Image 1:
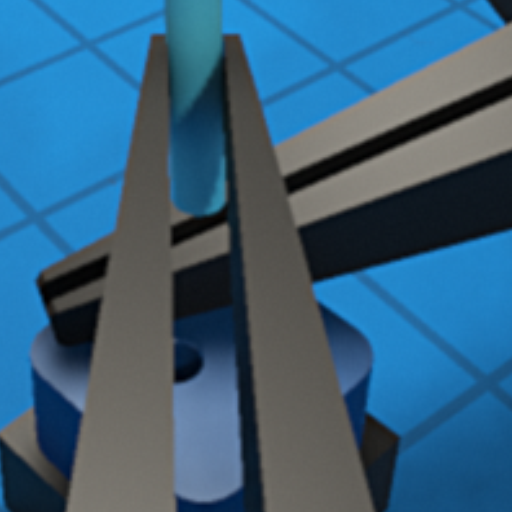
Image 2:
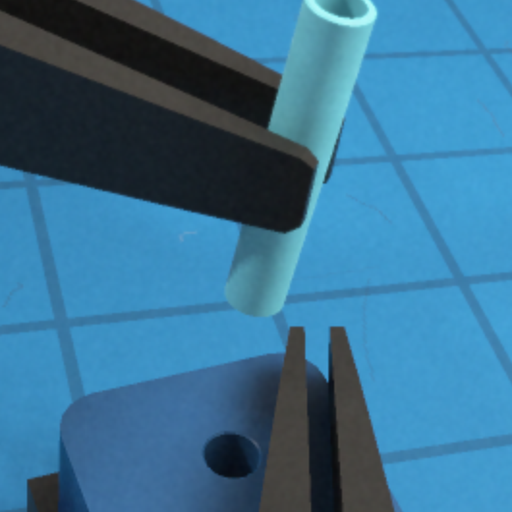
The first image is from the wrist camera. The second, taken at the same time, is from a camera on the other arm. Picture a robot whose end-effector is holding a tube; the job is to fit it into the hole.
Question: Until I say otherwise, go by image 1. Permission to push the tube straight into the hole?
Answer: No. Swing the tube's tail end 3° right and 4° toward the camera, pivoting on its leading end. Shift the tube 3.0 mm left. Then push it straight in.
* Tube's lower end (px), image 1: [198, 198]
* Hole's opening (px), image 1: [176, 361]
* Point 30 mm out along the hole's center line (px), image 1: [178, 238]
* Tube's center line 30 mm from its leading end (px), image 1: [194, 38]
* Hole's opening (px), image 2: [232, 454]
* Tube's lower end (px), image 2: [254, 295]
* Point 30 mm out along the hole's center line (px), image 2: [254, 326]
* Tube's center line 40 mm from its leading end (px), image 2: [327, 50]
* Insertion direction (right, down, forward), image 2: [-0.15, 0.71, 0.69]
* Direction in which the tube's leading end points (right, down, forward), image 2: [-0.23, 0.71, 0.67]
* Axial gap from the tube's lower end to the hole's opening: 38.9 mm
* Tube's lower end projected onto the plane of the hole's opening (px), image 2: [224, 467]
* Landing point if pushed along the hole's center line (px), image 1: [193, 361]

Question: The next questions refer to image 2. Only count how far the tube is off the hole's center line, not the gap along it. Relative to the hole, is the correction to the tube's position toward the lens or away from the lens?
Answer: Away from the lens

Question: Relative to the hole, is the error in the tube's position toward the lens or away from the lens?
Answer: Toward the lens
